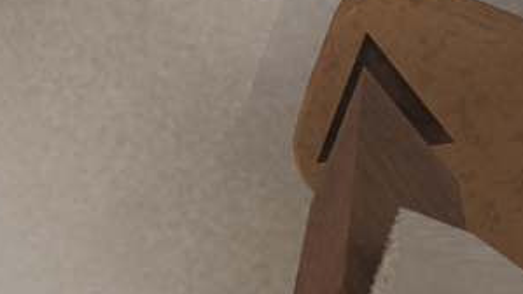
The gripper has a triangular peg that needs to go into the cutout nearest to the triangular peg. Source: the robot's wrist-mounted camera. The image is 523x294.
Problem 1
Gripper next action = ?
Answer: It's lined up and straight, so push it straight in.
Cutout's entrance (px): (379, 113)
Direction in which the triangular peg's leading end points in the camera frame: [0.03, -0.34, 0.94]
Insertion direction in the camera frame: [0.03, -0.34, 0.94]

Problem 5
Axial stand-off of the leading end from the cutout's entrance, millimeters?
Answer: Unclear when looking along the axis: roughly 12 to 39 mm. A look from the side would settle it.
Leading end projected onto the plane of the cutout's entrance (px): (378, 114)
